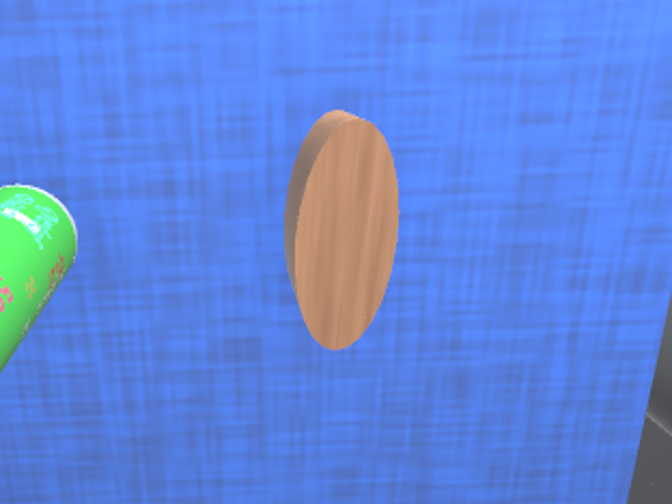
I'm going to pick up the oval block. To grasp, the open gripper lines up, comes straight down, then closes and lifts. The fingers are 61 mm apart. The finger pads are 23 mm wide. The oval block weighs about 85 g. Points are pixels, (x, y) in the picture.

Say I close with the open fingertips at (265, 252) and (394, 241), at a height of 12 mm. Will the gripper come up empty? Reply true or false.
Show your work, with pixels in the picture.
Way in: clear.
The fingers overlap it by 31 mm from their tips.
Width at the pads: 43 mm
Once gripped, the pads press on it head-on.
Weight: about 85 g
Center of mass: (336, 228), 12 mm horizontally from the middle of where it's gripped
The pads can hold that.
Answer: false
